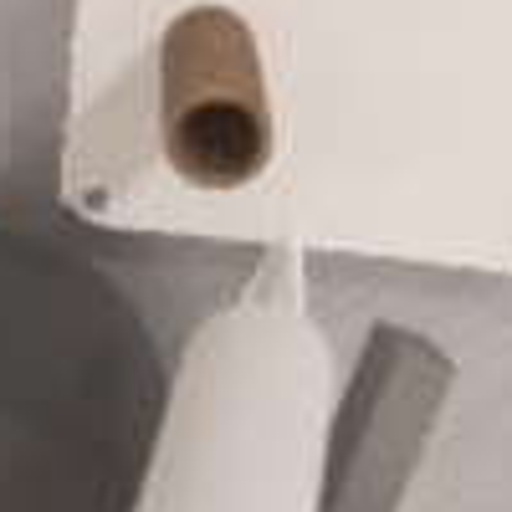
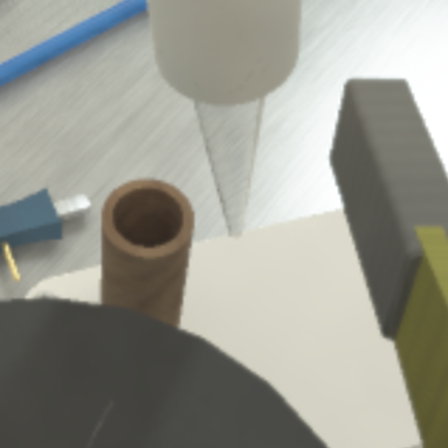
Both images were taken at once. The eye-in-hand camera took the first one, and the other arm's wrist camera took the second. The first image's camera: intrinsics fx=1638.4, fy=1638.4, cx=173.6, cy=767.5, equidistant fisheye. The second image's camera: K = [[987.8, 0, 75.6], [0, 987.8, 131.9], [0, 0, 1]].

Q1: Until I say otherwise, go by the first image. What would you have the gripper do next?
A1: Tilt the held workpiece's rear end 9° right, pivoting on its leading end. Shift the held workpiece 8 mm left and 12 mm toward the camera. Then push it straight in.
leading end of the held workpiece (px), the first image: (292, 222)
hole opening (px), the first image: (218, 138)
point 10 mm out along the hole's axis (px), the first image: (221, 163)
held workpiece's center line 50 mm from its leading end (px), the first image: (253, 396)
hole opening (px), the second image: (147, 216)
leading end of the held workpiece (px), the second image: (235, 232)
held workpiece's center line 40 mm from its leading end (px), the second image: (227, 68)
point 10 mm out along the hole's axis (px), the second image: (150, 180)
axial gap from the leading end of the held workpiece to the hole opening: 5 mm
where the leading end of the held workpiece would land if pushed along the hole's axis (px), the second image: (232, 248)
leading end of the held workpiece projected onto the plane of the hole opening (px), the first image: (289, 209)

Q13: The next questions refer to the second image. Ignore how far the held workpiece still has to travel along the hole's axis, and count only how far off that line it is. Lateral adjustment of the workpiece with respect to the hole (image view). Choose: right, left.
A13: Left

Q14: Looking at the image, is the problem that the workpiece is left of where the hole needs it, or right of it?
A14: It's right of it.
